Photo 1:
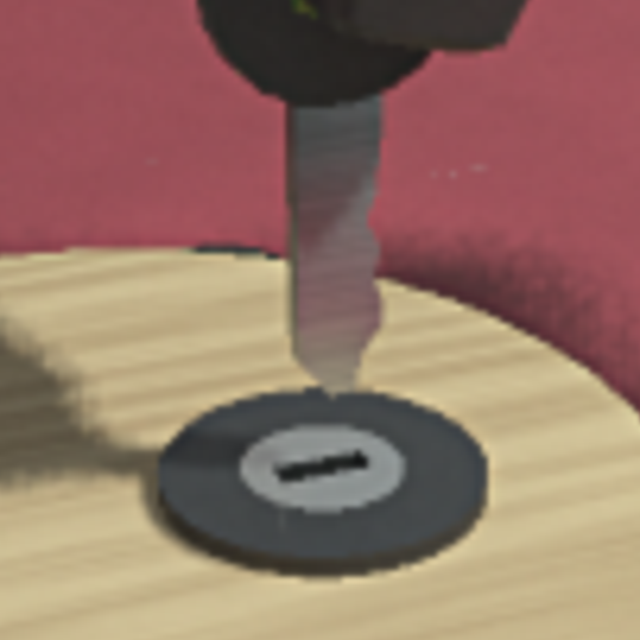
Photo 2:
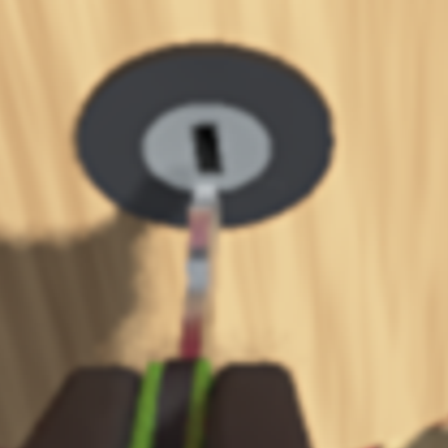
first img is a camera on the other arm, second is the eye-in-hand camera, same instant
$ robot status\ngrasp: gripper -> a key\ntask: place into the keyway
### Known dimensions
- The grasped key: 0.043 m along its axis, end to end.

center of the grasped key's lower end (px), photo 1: (337, 388)
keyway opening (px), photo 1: (322, 467)
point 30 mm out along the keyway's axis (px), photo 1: (325, 104)
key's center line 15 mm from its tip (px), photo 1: (335, 203)
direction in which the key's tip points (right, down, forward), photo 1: [0.04, 0.82, 0.57]
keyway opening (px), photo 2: (207, 149)
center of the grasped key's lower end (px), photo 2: (207, 191)
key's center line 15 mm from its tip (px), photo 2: (198, 311)
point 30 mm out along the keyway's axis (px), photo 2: (209, 389)
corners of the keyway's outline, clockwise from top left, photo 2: (190, 124), (216, 122), (223, 173), (197, 174)
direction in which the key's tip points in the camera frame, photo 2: [-0.01, -0.78, 0.62]
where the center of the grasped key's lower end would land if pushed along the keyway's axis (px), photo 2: (206, 141)
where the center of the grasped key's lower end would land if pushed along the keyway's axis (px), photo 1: (336, 465)

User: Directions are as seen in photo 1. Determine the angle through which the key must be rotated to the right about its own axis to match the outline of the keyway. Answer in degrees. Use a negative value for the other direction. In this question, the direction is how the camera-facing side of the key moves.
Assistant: -1

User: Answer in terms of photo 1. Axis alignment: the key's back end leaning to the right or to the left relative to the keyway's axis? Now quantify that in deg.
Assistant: 1° left

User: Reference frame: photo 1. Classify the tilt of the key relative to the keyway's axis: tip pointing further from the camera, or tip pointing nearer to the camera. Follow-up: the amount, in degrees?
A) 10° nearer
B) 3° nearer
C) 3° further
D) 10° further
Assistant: B

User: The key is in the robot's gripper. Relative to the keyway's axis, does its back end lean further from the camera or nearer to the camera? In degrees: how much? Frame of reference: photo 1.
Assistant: 3° further
